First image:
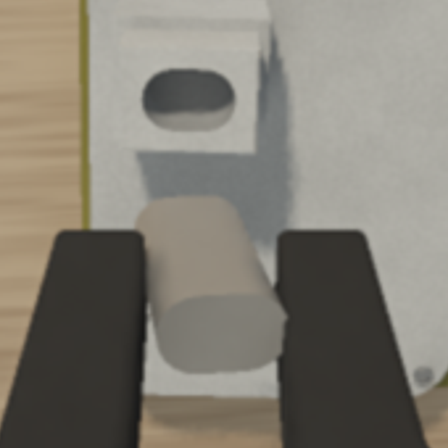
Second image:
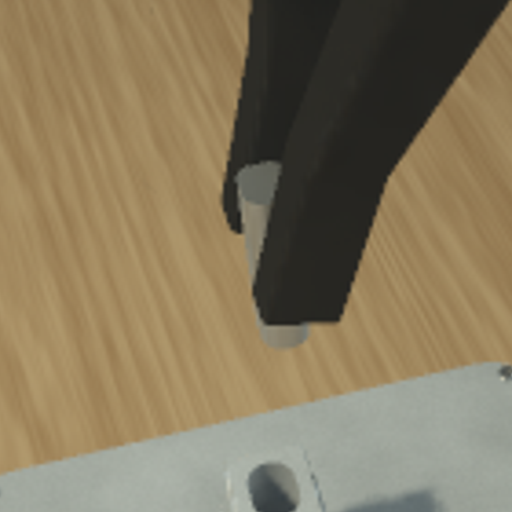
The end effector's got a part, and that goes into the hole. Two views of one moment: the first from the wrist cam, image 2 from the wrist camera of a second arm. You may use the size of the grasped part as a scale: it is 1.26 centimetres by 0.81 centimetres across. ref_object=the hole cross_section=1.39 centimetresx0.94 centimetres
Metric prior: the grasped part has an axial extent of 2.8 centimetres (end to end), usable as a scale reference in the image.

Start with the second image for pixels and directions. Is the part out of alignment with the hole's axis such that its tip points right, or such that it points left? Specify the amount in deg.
Right, 1 degree

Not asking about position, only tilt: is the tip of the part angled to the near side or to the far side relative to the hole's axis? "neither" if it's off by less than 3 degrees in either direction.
Near side

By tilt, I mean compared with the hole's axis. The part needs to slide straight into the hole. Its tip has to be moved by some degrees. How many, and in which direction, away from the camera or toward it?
8 degrees, away from the camera.

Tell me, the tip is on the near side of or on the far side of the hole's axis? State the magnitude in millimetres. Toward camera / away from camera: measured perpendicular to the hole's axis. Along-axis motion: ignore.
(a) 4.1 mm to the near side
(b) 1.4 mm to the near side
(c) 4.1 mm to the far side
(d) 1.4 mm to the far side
d
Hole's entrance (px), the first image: (188, 100)
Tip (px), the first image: (188, 229)
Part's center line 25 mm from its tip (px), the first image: (217, 319)
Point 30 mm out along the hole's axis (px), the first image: (184, 157)
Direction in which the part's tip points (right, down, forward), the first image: [-0.13, -0.35, 0.93]
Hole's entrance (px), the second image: (273, 489)
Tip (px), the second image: (282, 326)
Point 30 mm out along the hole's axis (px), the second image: (259, 382)
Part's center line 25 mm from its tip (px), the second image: (266, 201)
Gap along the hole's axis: 41.4 mm
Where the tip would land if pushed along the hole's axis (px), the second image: (299, 480)
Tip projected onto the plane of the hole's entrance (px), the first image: (193, 135)

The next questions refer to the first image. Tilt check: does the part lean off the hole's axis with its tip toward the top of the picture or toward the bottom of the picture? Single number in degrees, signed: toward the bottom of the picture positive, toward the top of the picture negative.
-1
